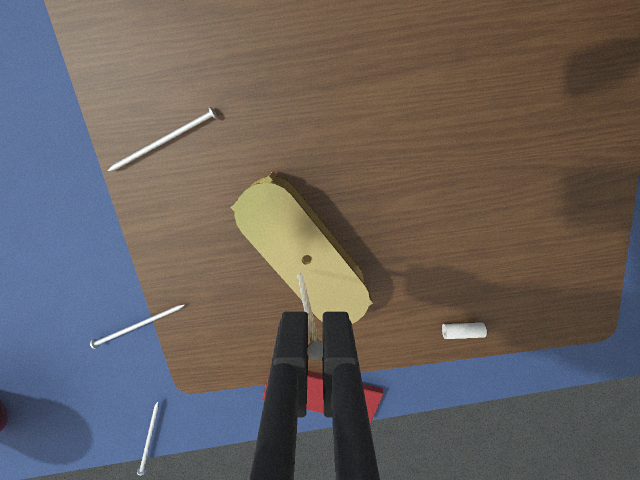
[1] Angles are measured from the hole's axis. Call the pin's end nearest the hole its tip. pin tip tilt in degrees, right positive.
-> -7
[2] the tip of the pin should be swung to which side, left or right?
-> right
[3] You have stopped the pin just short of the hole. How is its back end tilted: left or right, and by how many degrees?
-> Right, 7°
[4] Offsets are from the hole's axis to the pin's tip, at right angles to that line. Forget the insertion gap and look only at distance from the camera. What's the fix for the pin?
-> Move it toward the camera.
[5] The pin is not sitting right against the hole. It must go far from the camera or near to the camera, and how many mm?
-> Near to the camera, by 4.9 mm.
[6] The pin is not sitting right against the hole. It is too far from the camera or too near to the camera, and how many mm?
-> Too far from the camera, by 4.9 mm.
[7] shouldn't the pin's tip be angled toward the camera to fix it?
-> yes
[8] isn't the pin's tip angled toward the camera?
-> no
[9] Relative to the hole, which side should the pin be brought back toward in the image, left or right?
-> Right
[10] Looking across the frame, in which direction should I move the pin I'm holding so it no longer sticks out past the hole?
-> To the right.
